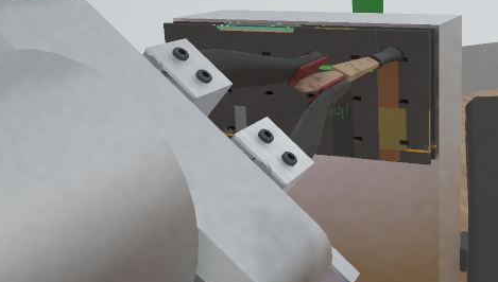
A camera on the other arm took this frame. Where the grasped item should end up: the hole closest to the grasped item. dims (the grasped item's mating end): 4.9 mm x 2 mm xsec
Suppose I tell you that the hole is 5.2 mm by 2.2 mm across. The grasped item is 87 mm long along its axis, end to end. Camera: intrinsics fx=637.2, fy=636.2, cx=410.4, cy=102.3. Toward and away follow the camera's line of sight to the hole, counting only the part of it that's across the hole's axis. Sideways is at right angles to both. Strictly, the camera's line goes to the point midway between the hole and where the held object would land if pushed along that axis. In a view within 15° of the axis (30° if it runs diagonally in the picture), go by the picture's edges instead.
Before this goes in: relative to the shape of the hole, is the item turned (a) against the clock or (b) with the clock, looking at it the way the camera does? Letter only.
b
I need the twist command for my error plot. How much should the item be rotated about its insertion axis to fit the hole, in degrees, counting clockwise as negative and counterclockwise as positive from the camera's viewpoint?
24°
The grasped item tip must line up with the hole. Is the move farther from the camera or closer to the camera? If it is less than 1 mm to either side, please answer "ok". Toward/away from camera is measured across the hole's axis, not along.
Farther
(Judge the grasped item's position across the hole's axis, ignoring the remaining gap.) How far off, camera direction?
2 mm too close to the camera.
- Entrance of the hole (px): [402, 59]
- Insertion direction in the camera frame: [0.30, -0.23, 0.93]
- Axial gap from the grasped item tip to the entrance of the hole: 3 mm
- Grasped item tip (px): [400, 51]
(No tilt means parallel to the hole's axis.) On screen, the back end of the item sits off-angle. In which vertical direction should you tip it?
Down
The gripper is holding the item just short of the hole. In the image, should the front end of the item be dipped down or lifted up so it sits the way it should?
up
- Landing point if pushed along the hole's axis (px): [402, 50]
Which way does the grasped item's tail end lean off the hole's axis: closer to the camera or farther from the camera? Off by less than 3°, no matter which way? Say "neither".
Farther
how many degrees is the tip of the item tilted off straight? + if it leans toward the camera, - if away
+4°
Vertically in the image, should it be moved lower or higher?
Lower
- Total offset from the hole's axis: 4 mm
